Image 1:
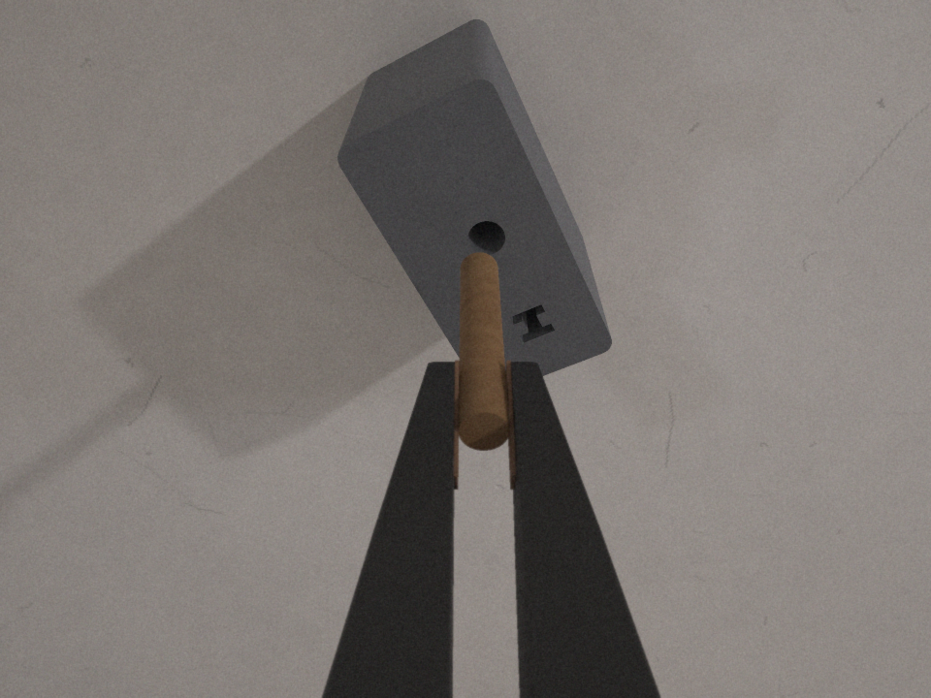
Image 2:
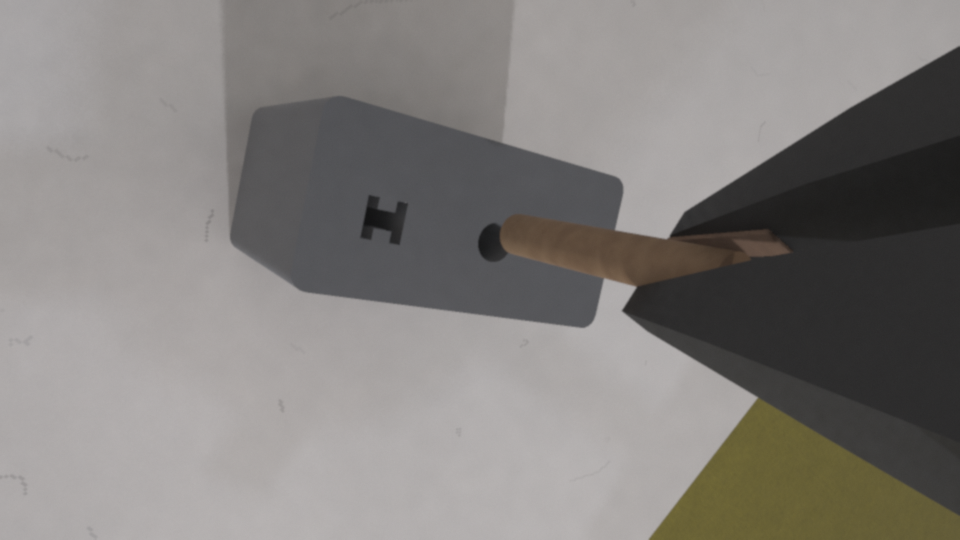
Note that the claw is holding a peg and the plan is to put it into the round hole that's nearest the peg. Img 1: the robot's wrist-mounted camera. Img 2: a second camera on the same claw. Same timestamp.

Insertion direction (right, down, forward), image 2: [-0.51, -0.17, 0.85]
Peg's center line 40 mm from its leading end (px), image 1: (483, 403)
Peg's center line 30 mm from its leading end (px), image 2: (638, 260)
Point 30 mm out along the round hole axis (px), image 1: (490, 321)
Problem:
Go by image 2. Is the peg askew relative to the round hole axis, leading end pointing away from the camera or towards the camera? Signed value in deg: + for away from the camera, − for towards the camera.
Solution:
0
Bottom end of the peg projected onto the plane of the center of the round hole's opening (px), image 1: (478, 248)
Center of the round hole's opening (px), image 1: (486, 238)
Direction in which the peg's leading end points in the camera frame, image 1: [0.00, -0.58, 0.81]
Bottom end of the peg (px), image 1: (479, 269)
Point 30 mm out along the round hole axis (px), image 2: (600, 268)
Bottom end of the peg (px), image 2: (517, 234)
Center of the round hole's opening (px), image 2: (494, 242)
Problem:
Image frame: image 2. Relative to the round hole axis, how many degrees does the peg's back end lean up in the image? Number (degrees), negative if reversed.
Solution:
0
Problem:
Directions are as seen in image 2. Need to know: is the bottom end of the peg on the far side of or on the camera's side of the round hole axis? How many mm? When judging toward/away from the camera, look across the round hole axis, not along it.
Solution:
Camera's side, 1.4 mm
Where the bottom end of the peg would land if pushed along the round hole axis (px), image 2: (491, 228)
